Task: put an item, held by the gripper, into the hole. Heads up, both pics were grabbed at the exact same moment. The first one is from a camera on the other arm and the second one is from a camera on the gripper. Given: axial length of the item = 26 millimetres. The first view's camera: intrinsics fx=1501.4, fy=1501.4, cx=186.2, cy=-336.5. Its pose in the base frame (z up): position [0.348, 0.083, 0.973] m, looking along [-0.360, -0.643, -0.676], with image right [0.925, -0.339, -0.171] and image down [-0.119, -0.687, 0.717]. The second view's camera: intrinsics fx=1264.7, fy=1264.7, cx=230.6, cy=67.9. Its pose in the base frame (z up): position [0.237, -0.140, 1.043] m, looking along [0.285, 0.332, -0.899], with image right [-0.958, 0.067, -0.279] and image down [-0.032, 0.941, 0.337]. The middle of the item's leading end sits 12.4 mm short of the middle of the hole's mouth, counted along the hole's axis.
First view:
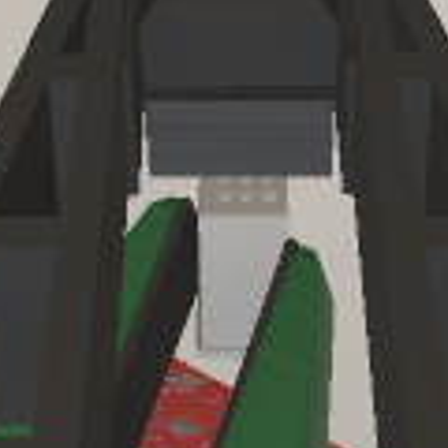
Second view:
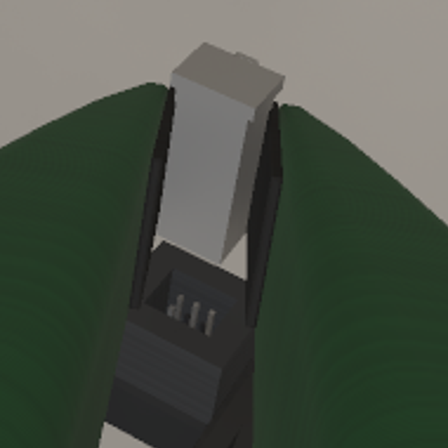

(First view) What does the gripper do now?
It's lined up and straight, so slide it straight in.
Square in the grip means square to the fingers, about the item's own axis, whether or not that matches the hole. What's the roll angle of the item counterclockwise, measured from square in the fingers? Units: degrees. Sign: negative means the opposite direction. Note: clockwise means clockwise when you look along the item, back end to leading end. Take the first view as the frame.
-24
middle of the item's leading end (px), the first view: [243, 187]
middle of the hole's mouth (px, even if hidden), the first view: [239, 111]
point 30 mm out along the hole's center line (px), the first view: [241, 282]
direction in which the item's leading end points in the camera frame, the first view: [-0.03, -0.83, -0.56]
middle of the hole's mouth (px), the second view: [190, 301]
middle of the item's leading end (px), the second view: [200, 234]
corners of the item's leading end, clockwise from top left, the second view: [182, 203], [246, 233], [219, 266], [154, 235]
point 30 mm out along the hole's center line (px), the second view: [220, 132]
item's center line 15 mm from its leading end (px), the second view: [216, 147]
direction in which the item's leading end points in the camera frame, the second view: [-0.14, 0.80, 0.58]
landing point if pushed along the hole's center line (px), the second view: [189, 300]
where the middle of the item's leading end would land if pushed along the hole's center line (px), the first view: [242, 112]
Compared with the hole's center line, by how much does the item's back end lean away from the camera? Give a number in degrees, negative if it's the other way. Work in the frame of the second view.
0
